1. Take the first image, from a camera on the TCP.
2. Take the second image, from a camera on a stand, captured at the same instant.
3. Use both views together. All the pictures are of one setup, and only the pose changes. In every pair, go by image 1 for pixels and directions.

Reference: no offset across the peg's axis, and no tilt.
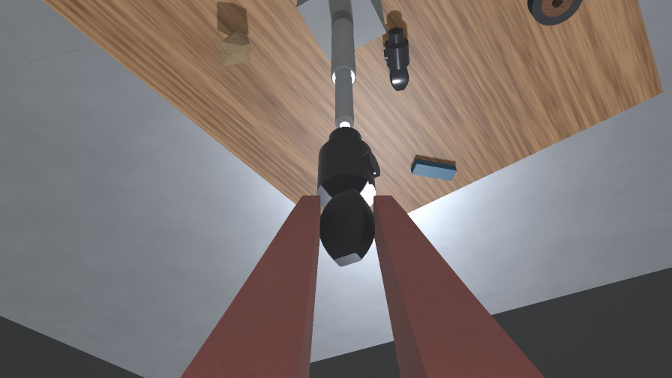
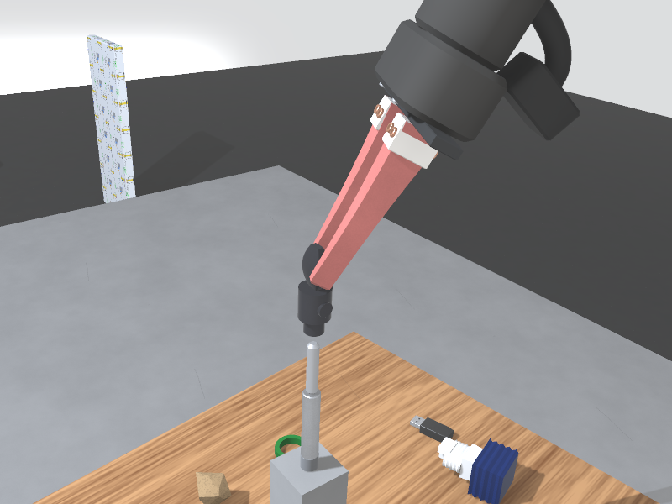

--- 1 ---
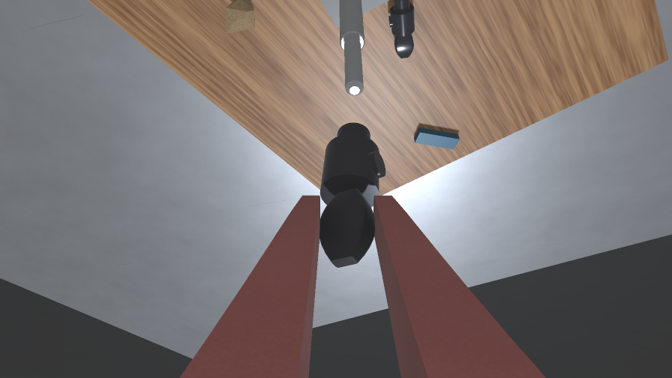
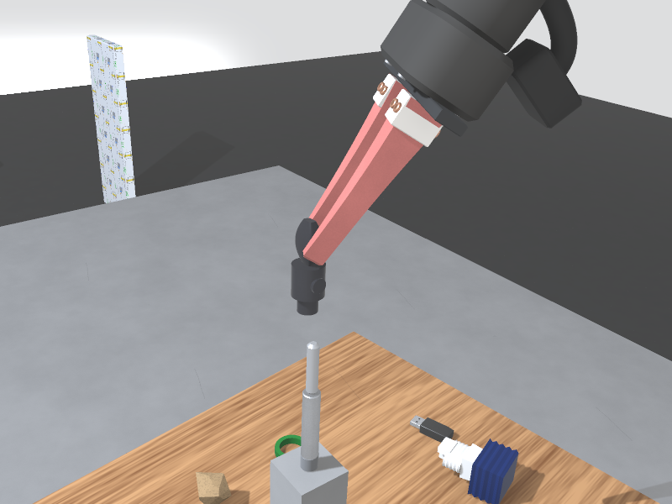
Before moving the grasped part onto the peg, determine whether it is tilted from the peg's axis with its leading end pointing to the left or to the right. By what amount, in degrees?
right, 4°
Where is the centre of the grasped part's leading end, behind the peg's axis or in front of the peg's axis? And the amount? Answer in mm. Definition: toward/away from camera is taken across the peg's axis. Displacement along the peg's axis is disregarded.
behind, 4.2 mm
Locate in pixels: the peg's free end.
[354, 90]

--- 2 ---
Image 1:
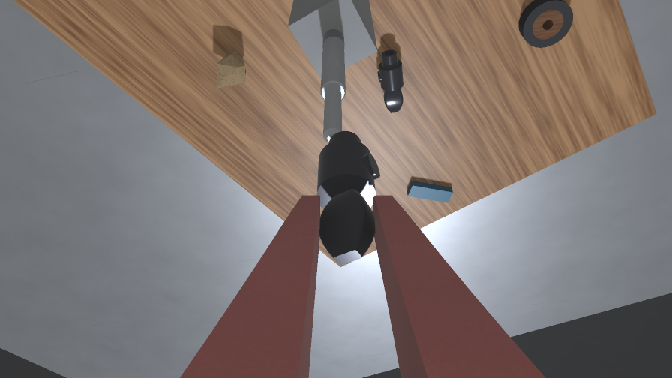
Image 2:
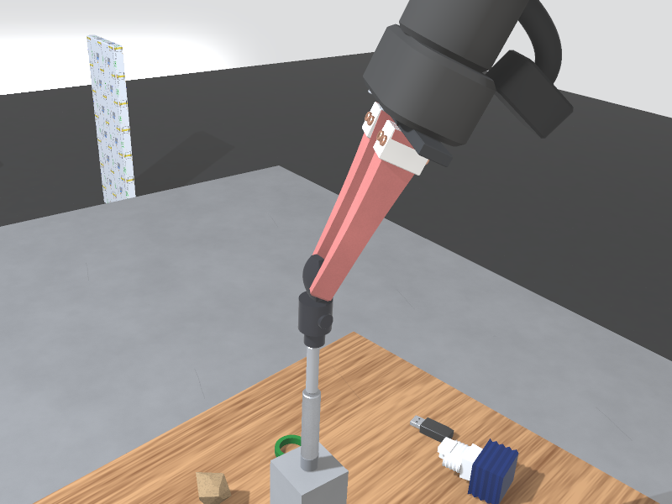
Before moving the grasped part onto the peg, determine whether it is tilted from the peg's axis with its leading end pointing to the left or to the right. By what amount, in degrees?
0°
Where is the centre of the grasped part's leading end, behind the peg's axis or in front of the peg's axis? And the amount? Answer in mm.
behind, 0.1 mm
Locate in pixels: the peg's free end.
[332, 138]

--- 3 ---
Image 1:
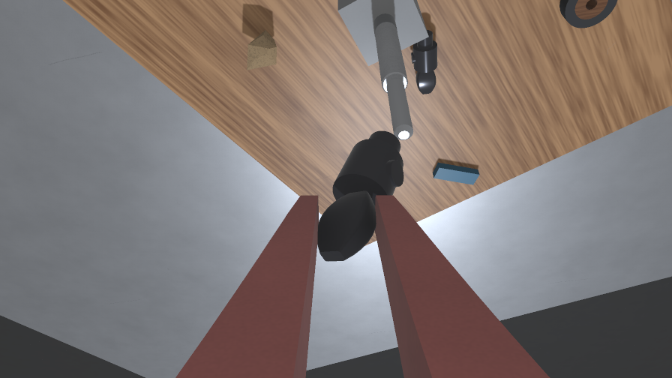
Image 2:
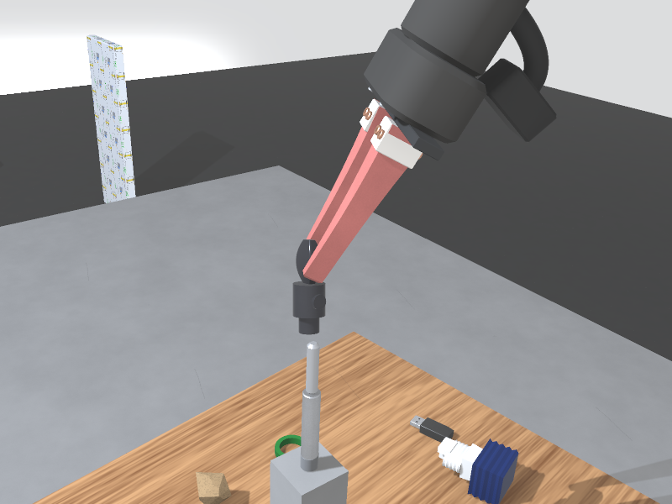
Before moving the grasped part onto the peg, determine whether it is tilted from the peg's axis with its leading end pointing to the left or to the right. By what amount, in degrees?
right, 20°
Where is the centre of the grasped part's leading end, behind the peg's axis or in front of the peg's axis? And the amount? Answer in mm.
behind, 0.4 mm
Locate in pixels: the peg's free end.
[404, 135]

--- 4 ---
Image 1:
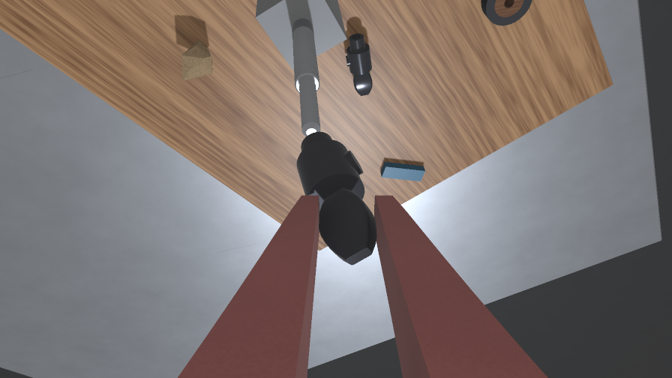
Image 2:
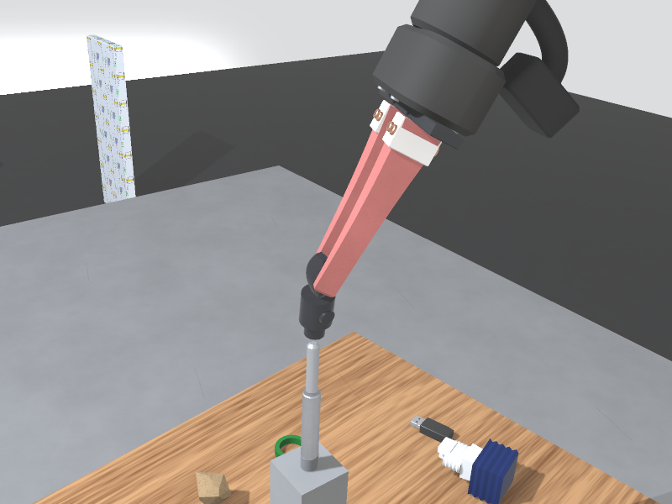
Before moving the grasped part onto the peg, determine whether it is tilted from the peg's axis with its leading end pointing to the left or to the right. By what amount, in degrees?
left, 9°
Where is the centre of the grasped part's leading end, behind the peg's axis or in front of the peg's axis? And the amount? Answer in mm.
0.0 mm
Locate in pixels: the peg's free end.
[311, 132]
